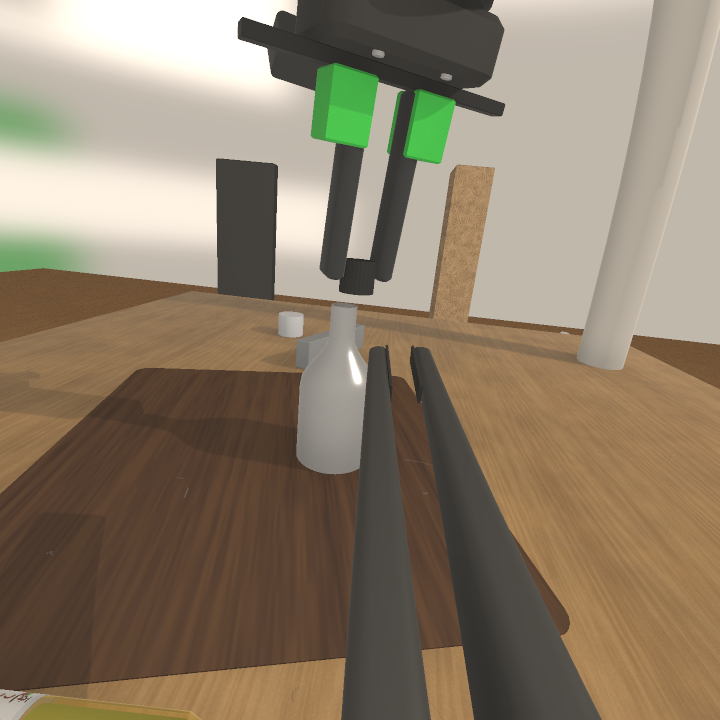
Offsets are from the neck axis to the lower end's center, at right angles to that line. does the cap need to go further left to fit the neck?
yes

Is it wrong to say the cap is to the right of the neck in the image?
No
